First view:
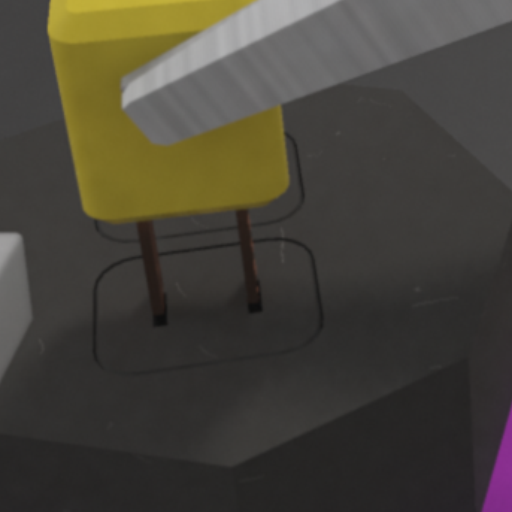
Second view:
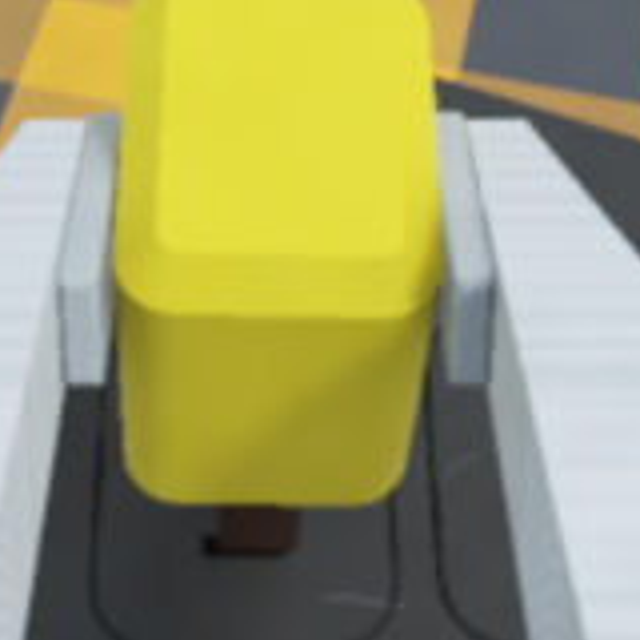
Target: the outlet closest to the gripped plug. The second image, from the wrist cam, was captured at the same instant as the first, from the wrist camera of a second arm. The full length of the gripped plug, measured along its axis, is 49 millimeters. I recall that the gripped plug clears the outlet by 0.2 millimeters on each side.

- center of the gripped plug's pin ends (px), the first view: (205, 296)
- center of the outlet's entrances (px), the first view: (207, 303)
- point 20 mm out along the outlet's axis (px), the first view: (187, 186)
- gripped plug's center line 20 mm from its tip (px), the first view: (187, 175)
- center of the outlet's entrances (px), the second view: (243, 471)
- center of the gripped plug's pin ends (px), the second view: (257, 469)
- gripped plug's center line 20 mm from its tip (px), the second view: (265, 347)
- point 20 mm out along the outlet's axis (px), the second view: (240, 348)
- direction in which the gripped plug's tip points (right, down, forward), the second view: [-0.04, 0.63, 0.77]
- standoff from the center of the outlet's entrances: 0.3 mm
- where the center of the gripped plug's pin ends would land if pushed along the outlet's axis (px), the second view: (257, 470)
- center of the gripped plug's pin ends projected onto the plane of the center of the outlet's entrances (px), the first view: (206, 297)
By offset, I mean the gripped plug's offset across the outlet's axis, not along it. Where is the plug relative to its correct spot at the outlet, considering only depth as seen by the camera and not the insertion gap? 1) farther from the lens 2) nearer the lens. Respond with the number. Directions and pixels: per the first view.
1
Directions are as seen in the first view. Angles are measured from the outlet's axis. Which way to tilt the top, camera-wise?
Toward the camera.
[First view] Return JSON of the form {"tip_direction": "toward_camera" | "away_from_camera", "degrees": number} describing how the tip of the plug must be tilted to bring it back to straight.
{"tip_direction": "away_from_camera", "degrees": 2}
